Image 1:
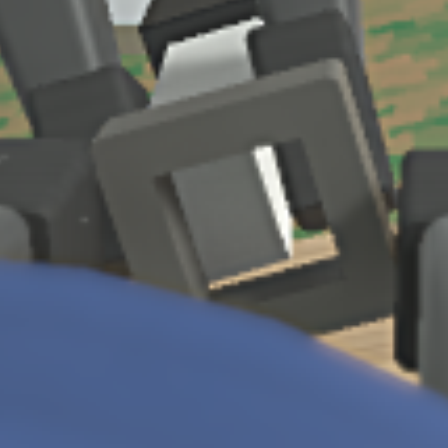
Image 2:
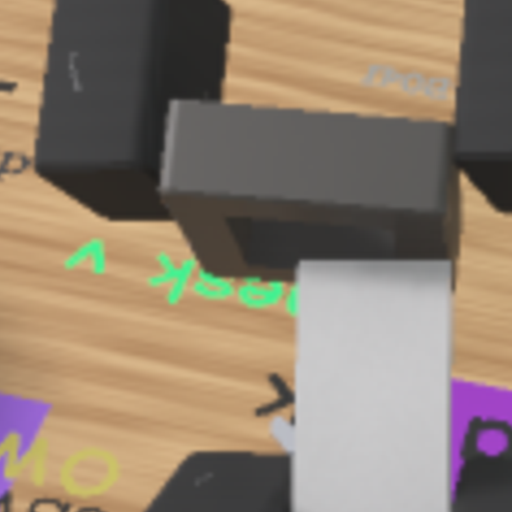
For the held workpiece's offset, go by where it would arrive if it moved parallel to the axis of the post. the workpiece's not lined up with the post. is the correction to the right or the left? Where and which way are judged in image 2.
to the right
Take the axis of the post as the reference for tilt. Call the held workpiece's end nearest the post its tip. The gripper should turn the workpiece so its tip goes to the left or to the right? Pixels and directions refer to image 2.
So the tip goes to the right.
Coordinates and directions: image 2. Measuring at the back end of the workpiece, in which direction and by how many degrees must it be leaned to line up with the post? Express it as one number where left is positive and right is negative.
+4.6°
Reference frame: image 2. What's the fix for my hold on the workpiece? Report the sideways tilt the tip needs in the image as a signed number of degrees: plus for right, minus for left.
4.6°
